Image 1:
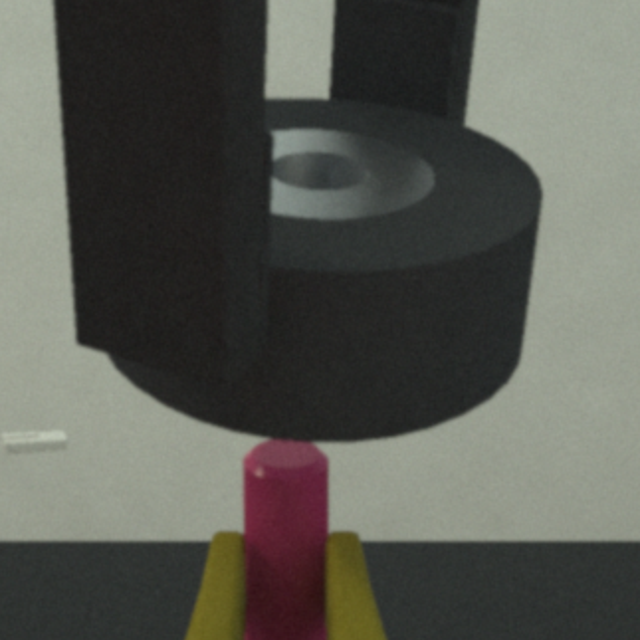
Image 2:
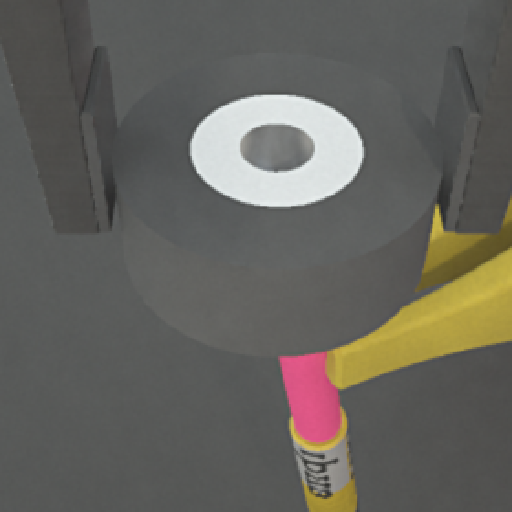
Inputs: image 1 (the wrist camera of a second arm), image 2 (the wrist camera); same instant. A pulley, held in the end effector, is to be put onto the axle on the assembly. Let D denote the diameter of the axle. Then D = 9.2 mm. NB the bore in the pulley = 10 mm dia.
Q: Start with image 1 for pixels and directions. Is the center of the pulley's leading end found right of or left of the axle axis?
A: Right
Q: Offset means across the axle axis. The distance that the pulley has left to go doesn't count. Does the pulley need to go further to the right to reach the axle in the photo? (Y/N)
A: N
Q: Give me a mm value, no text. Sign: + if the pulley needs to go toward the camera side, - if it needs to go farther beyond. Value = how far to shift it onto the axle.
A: 1
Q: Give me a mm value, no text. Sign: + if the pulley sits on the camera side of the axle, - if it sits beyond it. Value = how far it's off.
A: -1
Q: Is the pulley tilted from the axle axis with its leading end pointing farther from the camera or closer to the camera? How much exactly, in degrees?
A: 10° farther
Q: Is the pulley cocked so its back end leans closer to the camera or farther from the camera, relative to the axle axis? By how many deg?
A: 10° closer
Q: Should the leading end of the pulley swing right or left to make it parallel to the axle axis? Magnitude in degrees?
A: 2° right
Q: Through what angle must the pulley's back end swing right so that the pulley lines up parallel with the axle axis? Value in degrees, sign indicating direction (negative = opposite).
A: -2
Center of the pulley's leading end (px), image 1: (310, 325)
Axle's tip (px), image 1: (285, 452)
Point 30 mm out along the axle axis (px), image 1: (285, 176)
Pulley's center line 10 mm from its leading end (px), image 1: (314, 239)
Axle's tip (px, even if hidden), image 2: (296, 302)
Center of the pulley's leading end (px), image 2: (274, 239)
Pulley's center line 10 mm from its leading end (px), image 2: (275, 188)
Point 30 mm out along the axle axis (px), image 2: (274, 174)
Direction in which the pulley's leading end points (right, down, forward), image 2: [0.00, 0.71, 0.70]
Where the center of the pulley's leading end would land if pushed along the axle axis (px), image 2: (284, 293)
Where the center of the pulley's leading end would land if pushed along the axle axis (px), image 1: (309, 449)
